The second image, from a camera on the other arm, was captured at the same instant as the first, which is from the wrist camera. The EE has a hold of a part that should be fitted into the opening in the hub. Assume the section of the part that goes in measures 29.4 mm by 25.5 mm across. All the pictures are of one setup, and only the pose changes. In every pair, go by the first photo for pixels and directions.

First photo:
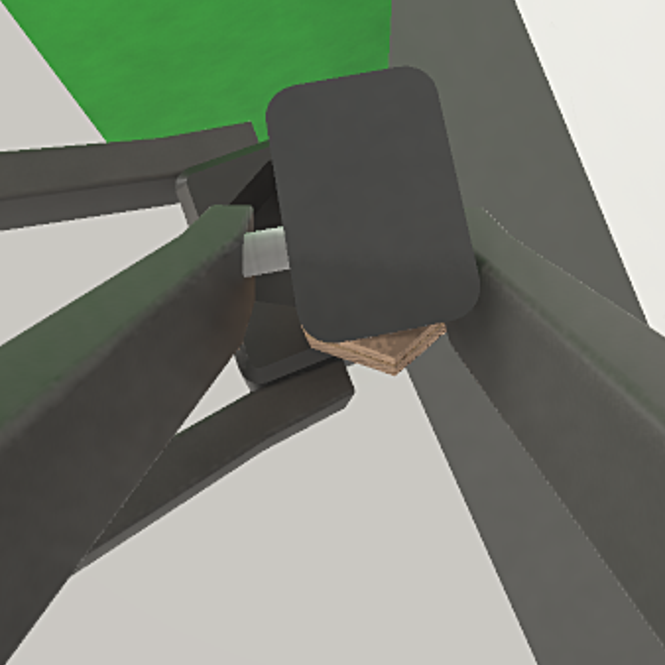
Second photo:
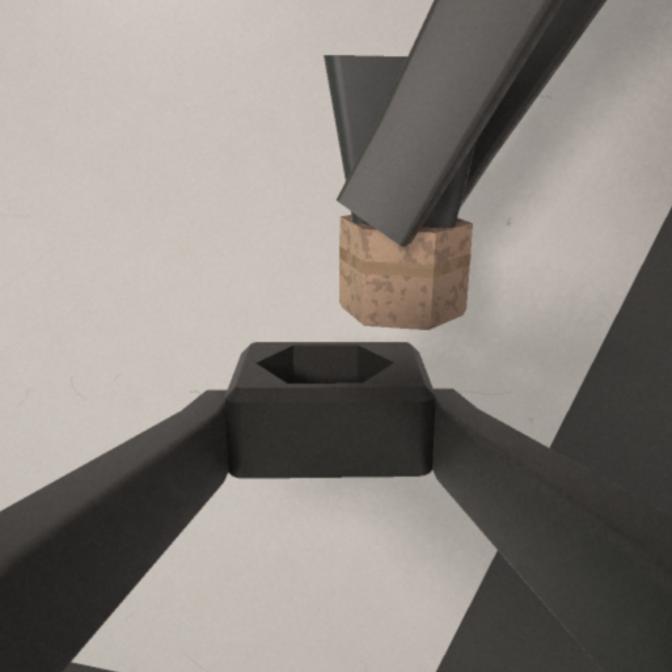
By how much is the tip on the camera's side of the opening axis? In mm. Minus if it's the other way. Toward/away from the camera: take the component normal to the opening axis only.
+13.8
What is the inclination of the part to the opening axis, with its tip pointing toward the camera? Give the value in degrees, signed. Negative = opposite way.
-1
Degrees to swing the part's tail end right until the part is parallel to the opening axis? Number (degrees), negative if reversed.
+3
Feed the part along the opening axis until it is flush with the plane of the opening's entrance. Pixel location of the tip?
(377, 304)
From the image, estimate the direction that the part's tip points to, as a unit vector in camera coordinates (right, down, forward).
[-0.01, 0.34, 0.94]
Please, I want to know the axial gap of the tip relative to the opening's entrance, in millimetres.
9.5 mm

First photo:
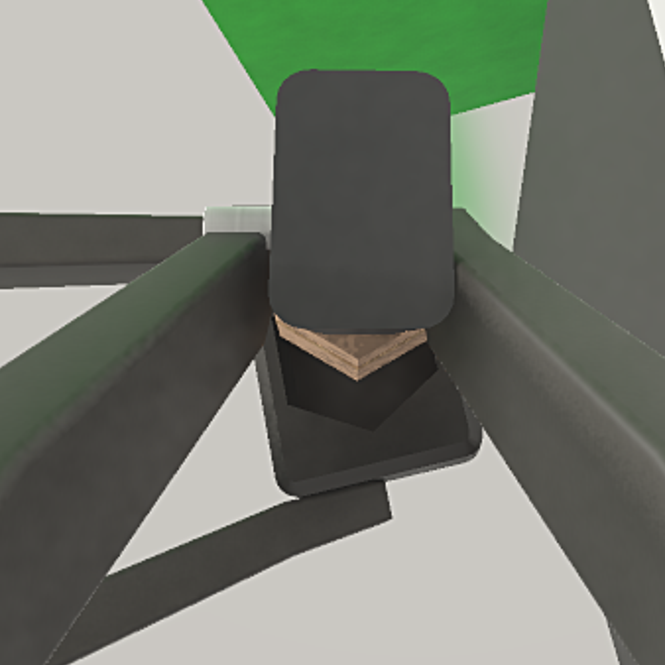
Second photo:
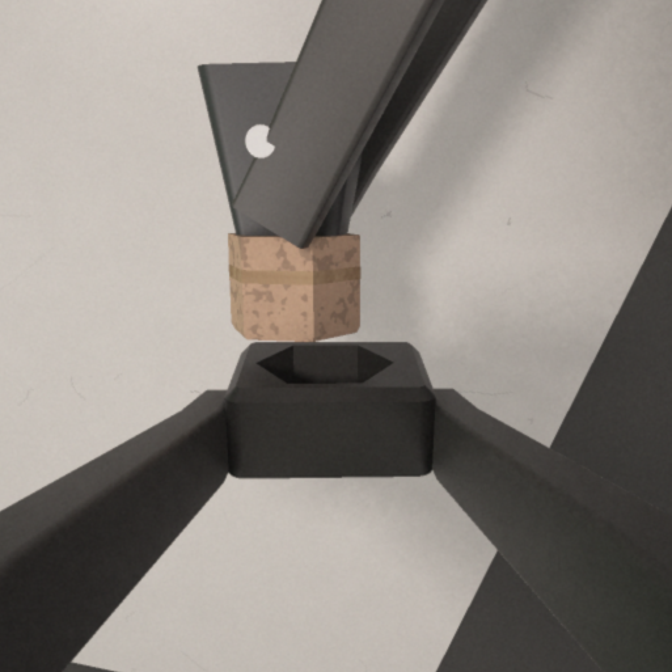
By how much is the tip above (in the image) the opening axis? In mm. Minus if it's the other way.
+7.1
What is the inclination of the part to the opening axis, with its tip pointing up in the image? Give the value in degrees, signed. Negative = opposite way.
-2
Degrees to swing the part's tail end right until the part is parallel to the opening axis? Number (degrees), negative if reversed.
-5
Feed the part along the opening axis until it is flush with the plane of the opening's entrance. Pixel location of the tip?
(360, 302)
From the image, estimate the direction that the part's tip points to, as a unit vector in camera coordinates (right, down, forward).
[-0.06, 0.36, 0.93]
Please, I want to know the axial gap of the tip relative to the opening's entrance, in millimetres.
6.7 mm

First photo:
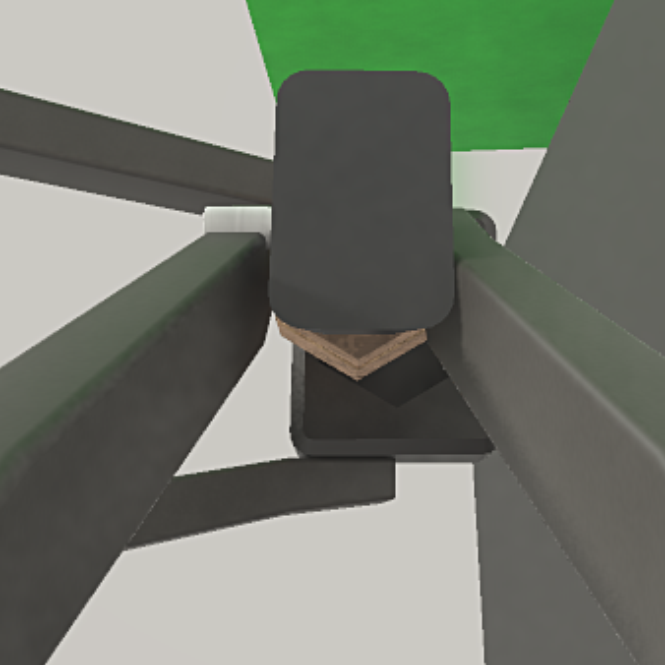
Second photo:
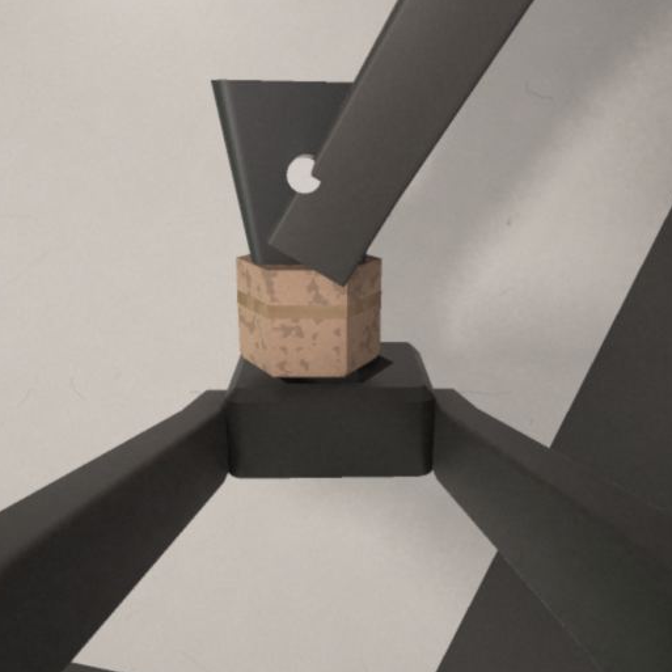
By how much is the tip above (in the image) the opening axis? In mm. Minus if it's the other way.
+3.0
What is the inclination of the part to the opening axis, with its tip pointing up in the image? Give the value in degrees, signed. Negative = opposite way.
0
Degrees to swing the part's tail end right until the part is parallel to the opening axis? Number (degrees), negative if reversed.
0
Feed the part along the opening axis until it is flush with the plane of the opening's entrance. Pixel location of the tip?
(357, 299)
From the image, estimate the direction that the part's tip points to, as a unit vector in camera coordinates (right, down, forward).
[-0.06, 0.36, 0.93]
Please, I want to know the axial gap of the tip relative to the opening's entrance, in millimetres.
3.5 mm

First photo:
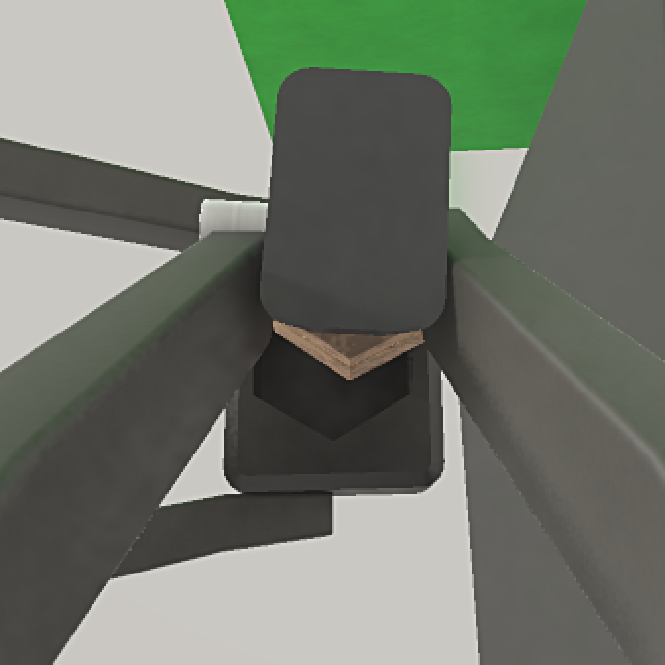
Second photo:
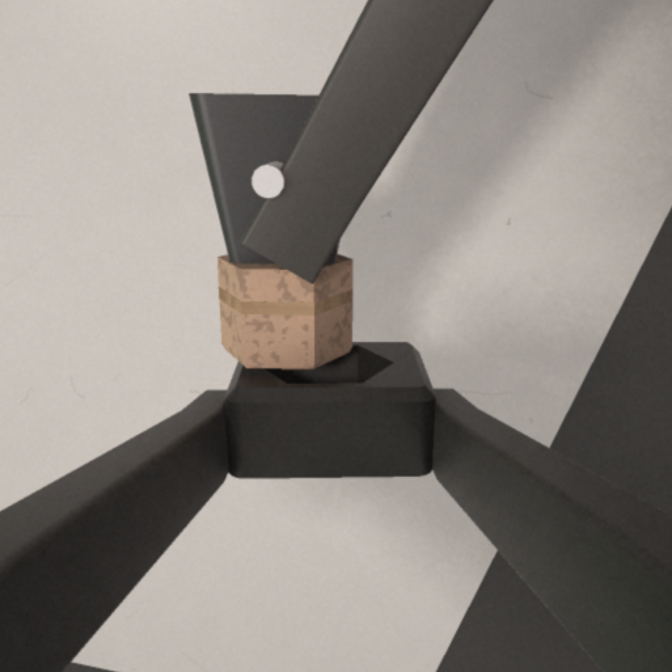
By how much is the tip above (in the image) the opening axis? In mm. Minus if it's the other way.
+8.7
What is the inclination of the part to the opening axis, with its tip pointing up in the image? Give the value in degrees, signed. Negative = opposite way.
0
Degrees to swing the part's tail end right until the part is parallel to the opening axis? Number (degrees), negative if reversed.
0
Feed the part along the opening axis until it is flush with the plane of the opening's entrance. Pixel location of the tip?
(354, 296)
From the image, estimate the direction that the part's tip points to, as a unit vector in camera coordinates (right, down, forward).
[-0.06, 0.36, 0.93]
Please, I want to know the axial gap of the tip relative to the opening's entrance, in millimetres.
1.6 mm

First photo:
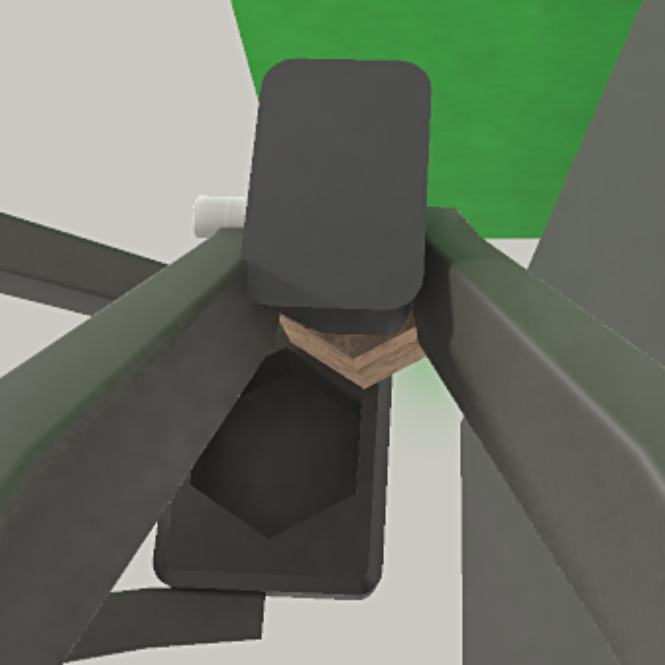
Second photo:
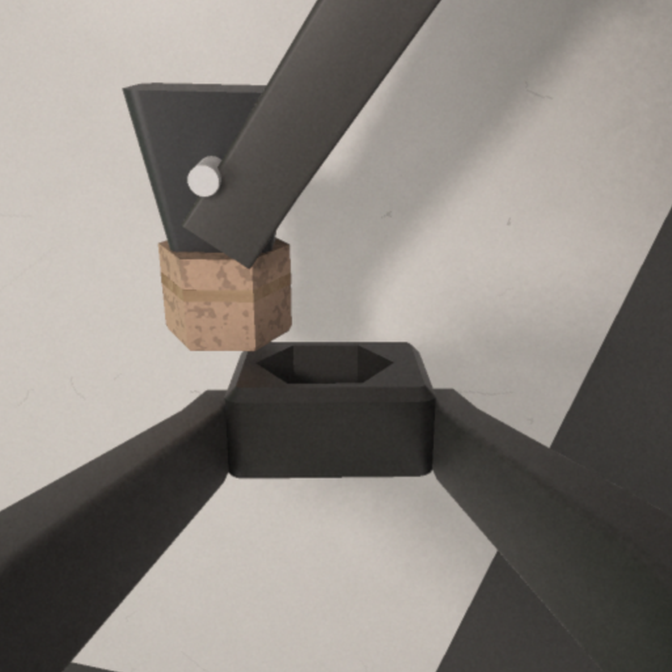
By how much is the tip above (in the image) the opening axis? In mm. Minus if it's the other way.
+22.1
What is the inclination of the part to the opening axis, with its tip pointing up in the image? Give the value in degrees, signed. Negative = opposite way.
0
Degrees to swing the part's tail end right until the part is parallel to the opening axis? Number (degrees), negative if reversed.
+6
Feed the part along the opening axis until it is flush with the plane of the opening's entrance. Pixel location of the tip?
(370, 310)
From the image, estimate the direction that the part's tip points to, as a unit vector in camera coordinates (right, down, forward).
[0.03, 0.43, 0.90]
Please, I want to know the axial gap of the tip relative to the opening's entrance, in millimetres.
3.4 mm
